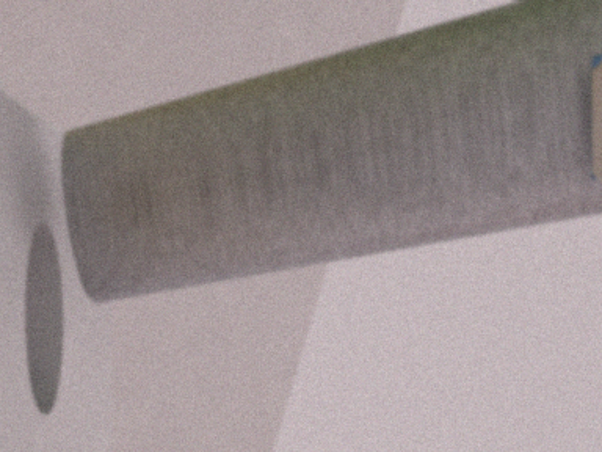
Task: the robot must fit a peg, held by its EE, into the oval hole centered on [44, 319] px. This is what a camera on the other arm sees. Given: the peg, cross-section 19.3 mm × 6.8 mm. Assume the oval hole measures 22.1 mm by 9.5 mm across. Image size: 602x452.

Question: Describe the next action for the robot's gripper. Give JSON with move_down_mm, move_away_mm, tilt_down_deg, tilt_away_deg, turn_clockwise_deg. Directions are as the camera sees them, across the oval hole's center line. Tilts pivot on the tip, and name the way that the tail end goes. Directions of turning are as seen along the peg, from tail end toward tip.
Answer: {"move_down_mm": 10.7, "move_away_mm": -2.5, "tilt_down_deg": 5, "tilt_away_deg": 3, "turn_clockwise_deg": 12}
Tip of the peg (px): (78, 218)
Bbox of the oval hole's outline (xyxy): [25, 222, 63, 413]
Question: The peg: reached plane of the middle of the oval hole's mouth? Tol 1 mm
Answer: No
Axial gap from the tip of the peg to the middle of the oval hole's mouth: 4.3 mm
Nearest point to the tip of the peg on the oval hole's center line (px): (78, 316)
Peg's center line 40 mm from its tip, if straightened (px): (465, 167)
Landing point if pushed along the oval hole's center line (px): (45, 223)
